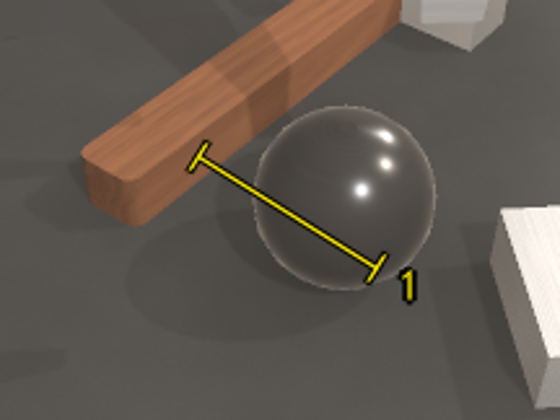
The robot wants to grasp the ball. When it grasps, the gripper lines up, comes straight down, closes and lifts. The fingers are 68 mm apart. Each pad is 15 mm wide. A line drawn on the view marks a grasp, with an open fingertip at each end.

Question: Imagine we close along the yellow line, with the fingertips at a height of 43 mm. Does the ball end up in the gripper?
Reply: No
